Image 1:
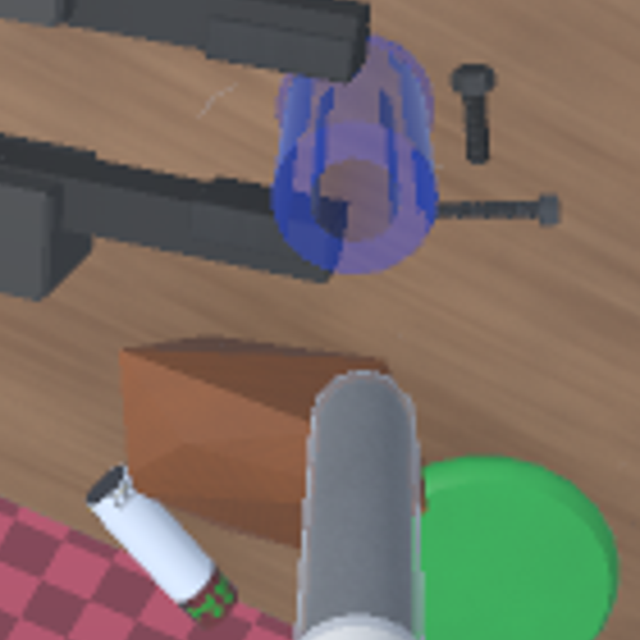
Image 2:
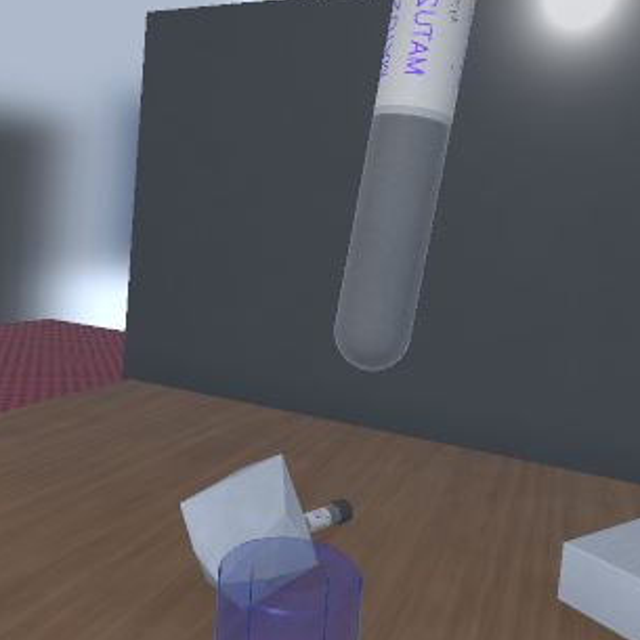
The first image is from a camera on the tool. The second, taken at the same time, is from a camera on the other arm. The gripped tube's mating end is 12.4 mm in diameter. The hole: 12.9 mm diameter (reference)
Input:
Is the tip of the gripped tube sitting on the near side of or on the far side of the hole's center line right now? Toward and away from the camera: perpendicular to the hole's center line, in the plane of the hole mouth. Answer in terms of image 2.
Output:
Far side
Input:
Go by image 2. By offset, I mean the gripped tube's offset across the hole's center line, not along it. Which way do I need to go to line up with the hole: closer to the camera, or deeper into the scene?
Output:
Closer to the camera.
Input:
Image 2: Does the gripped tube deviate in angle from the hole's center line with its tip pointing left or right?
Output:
Left
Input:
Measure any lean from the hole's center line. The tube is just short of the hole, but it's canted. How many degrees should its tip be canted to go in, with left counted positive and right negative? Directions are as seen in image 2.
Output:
-6.5°
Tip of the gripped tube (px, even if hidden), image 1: [364, 392]
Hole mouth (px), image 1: [354, 200]
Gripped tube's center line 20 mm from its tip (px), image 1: [361, 509]
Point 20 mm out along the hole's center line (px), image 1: [354, 263]
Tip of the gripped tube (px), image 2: [365, 368]
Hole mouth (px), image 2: [290, 569]
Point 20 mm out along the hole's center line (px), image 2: [298, 451]
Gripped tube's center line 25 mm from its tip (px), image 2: [393, 218]
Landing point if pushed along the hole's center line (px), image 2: [351, 567]
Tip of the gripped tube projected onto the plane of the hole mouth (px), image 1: [363, 267]
